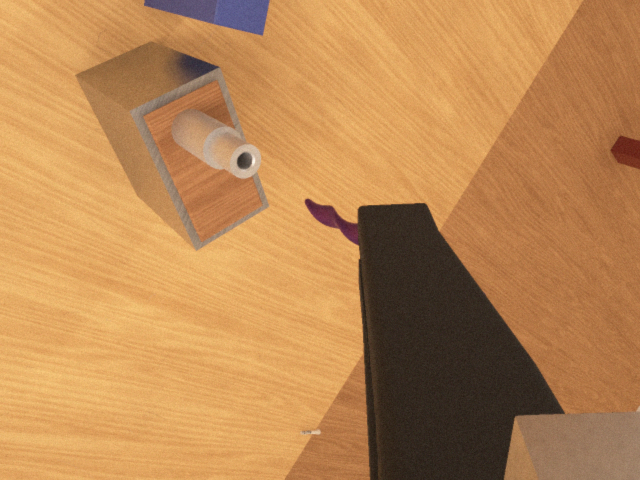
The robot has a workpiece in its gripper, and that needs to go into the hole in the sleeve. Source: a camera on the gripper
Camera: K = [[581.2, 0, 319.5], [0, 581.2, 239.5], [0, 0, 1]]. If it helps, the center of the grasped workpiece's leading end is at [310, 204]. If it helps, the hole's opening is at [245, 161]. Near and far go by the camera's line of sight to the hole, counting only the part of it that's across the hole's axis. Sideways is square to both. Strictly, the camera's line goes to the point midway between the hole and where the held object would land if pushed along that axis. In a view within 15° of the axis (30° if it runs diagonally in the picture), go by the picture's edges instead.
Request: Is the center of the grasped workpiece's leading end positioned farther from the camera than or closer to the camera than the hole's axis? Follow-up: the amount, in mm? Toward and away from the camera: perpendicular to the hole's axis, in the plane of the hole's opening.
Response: 1 mm closer
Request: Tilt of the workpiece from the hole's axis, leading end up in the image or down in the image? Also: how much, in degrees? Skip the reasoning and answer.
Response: 0°
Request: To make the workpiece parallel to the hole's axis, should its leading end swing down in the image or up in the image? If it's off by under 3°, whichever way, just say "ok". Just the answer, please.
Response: ok
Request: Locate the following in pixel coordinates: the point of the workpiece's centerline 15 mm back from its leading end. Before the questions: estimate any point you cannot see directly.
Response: [339, 222]
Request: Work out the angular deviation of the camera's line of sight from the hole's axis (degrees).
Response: 34
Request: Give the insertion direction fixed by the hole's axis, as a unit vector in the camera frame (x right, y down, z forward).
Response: [-0.58, -0.39, 0.72]
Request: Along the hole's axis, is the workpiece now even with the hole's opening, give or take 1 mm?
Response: No
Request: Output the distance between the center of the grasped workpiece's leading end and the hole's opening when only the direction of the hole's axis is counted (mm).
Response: 45
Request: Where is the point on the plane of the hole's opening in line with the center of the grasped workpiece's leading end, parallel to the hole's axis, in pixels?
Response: [241, 163]
